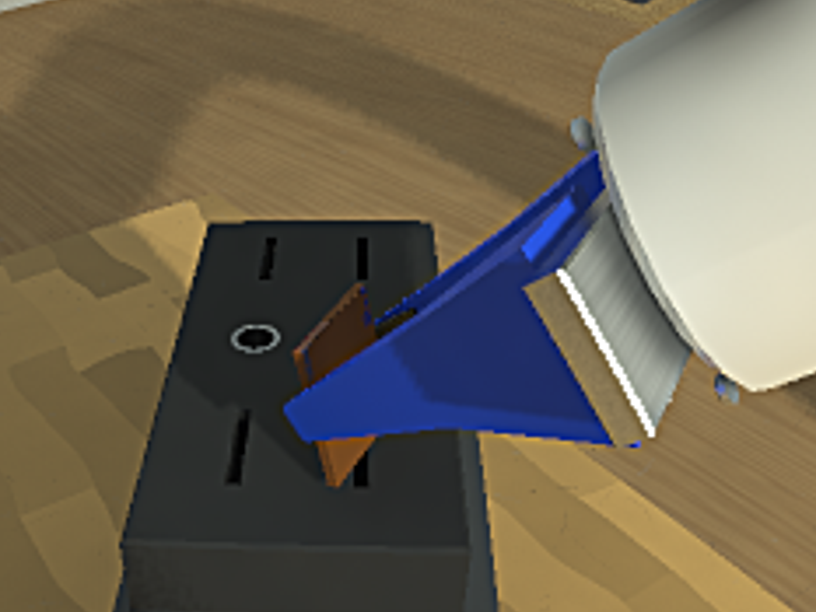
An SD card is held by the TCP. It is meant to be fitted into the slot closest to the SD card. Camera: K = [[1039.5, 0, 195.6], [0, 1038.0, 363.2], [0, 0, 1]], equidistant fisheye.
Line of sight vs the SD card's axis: 53 degrees
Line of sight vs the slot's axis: 51 degrees
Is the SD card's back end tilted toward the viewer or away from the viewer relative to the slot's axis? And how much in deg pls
Away, 1 degree
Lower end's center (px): [361, 449]
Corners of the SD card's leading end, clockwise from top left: [384, 414], [393, 415], [337, 488], [328, 486]
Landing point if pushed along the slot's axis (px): [361, 463]
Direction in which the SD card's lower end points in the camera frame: [0.27, 0.82, 0.50]
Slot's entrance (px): [361, 447]
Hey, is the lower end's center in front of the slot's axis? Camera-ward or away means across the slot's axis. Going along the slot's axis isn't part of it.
Yes
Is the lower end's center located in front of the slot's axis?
Yes
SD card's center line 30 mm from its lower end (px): [332, 325]
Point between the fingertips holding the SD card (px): [336, 381]
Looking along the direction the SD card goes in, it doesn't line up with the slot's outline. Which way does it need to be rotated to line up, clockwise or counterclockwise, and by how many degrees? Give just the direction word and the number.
counterclockwise 28
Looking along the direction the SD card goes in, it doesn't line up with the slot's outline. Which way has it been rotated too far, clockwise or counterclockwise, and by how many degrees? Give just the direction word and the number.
clockwise 28
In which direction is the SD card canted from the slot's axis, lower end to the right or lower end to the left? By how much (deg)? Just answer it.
Right, 11 degrees
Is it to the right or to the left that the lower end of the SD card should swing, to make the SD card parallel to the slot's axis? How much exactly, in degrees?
Left, 11 degrees
